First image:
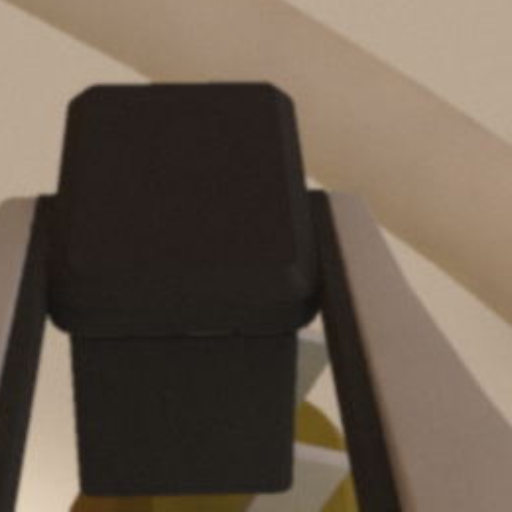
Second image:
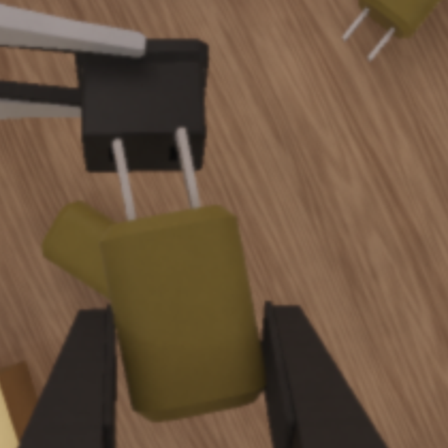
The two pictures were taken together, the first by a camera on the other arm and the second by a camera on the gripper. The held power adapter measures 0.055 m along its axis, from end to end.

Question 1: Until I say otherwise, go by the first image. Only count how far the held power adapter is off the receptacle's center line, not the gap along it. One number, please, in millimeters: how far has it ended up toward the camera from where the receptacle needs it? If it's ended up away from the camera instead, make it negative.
-1.7 mm
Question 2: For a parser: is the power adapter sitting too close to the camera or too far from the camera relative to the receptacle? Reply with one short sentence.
It is too far from the camera.
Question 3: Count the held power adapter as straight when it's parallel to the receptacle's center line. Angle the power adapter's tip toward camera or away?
away
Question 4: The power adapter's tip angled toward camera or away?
toward
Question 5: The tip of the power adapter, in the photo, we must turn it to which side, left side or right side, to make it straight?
left
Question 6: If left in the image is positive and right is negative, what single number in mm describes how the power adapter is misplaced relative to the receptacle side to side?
-11.9 mm
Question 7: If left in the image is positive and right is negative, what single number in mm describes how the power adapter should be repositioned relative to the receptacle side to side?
+11.9 mm
